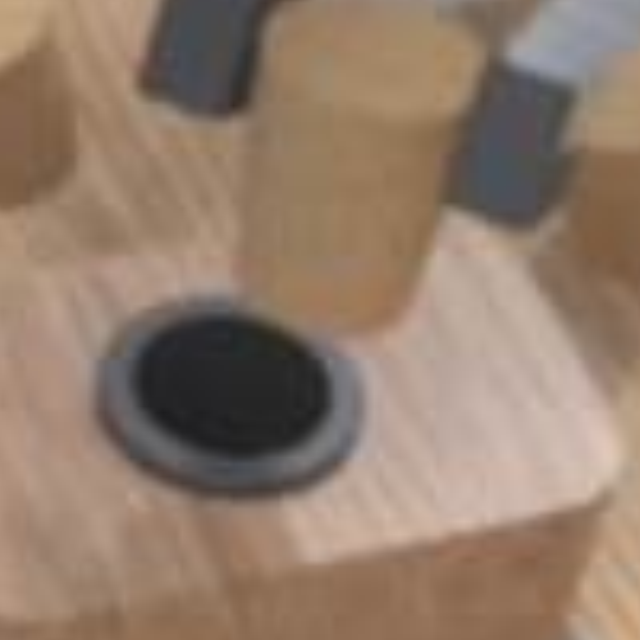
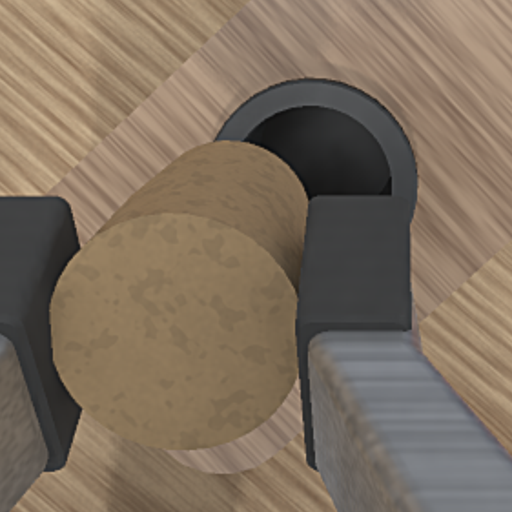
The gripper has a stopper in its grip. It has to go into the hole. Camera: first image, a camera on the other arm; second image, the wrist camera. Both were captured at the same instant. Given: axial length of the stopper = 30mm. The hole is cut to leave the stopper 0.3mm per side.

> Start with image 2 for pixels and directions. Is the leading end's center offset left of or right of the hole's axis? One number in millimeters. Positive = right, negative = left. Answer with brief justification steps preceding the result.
Leading end at [230, 217], hole at [310, 186]
Gap along the axis ≈ 20.1 mm
Pushed straight in, it lands at [255, 184]
Its miss has a component of 55.1 px left
Scale that way ≈ 7.05 px/mm
Offset = 55.1 / 7.05 = 7.8 mm
Answer: -7.8
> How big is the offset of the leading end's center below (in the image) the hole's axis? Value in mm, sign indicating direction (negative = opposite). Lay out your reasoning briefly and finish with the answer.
Leading end at [230, 217], hole at [310, 186]
Gap along the axis ≈ 20.1 mm
Pushed straight in, it lands at [255, 184]
Its miss has a component of 2.4 px up in the image
Scale that way ≈ 6.98 px/mm
Offset = 2.4 / 6.98 = 0.3 mm
Answer: -0.3
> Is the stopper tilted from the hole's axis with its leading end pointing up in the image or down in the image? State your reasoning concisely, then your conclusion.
Leading end at [230, 217]
20 mm back along its center line: [197, 289]
If it were straight, that would be at [195, 264]
The difference has a component of 25.8 px down in the image
At about 9.64 px/mm, that's 25.8 / 9.64 = 2.7 mm
Its back end leans asin(2.7 / 20) = 8° that way, so its leading end points up in the image
Answer: up
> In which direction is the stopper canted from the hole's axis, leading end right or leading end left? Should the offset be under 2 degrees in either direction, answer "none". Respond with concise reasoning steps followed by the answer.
Leading end at [230, 217]
20 mm back along its center line: [197, 289]
If it were straight, that would be at [195, 264]
The difference has a component of 1.6 px right
At about 9.79 px/mm, that's 1.6 / 9.79 = 0.2 mm
Its back end leans asin(0.2 / 20) = 1° that way, so its leading end points left
Answer: none
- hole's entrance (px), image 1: [233, 385]
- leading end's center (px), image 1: [322, 283]
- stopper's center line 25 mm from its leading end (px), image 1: [368, 91]
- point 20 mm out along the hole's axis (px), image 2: [294, 220]
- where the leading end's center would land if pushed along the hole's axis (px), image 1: [295, 411]
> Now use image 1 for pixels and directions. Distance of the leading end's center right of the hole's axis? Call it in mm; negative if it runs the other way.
7.5
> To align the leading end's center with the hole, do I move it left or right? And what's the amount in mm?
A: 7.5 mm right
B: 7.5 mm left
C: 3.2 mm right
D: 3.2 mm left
B
